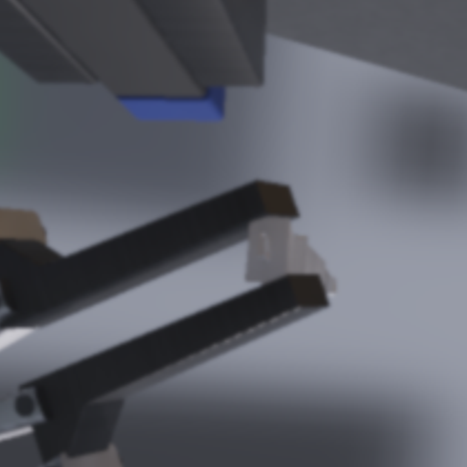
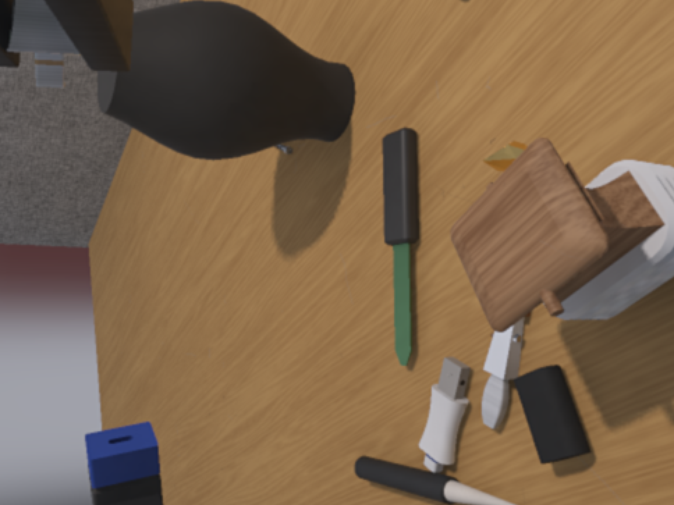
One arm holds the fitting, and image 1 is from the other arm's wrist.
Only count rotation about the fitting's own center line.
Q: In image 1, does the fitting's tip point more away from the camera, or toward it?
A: Toward
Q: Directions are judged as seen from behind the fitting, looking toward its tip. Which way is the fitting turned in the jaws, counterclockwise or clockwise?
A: Counterclockwise
